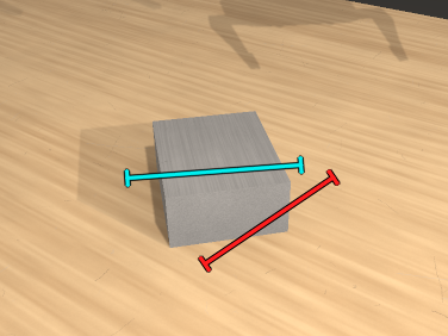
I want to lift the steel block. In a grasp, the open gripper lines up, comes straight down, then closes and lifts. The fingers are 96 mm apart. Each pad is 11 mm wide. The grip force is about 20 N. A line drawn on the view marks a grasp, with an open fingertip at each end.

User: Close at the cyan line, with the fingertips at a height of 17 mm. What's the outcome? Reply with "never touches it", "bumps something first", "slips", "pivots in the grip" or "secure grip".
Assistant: secure grip
